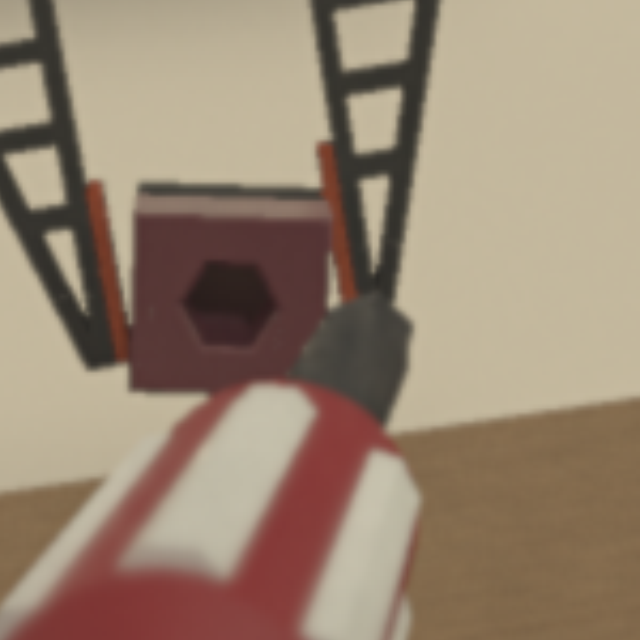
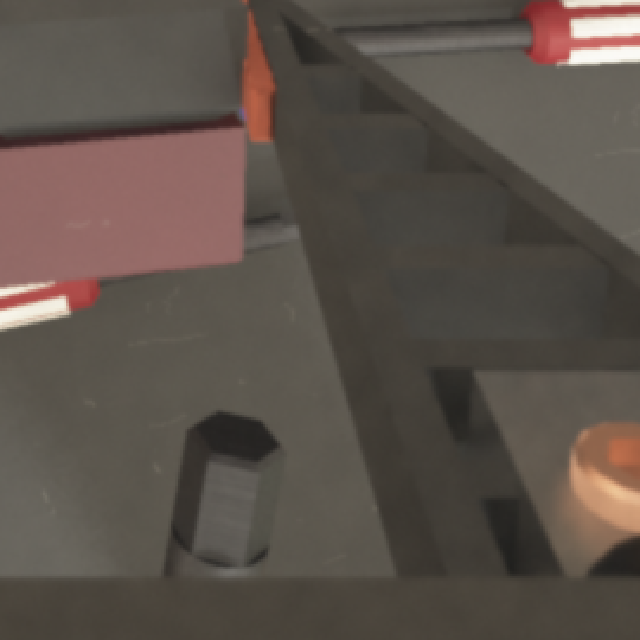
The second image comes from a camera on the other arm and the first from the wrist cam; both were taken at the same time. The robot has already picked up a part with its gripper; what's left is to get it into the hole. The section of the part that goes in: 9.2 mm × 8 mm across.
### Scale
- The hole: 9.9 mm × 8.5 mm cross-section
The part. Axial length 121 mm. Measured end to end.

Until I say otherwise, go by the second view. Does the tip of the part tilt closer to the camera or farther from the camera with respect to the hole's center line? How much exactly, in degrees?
4° farther

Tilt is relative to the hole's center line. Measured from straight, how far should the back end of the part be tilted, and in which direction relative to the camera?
4°, away from the camera

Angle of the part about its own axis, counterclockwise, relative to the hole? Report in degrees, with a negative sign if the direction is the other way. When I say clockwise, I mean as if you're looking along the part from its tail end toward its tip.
21

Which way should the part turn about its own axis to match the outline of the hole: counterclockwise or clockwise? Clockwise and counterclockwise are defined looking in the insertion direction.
Clockwise

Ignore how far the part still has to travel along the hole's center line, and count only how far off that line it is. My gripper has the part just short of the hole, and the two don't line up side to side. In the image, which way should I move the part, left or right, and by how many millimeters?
Left, 13.0 mm

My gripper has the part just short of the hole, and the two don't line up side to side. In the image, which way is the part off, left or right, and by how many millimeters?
Right, 13.0 mm

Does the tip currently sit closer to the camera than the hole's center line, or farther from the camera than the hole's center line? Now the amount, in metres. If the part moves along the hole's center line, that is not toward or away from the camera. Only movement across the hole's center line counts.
0.0014 m farther

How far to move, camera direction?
1.4 mm toward the camera.
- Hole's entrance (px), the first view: (229, 307)
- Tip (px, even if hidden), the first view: (368, 337)
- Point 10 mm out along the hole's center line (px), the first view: (230, 327)
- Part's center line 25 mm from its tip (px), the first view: (343, 387)
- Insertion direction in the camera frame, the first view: [0.02, -0.25, 0.97]
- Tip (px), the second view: (237, 435)
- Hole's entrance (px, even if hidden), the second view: (93, 221)
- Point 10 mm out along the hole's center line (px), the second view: (94, 323)
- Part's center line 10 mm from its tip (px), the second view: (220, 533)
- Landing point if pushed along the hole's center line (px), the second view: (243, 217)
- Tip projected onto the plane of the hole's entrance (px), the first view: (354, 292)

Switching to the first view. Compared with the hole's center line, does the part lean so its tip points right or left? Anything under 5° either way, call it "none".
Right

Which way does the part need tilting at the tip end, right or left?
Left
